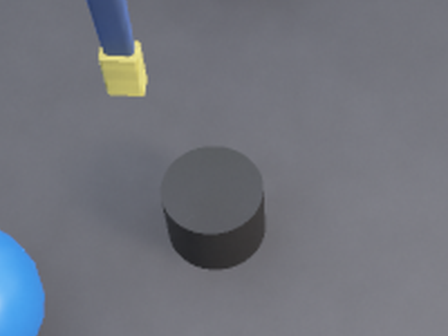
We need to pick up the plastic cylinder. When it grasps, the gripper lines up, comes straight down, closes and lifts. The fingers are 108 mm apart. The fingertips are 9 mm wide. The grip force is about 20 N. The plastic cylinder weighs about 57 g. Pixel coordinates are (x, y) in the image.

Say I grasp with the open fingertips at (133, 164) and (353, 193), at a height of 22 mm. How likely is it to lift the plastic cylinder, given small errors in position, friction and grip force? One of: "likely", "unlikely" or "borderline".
borderline
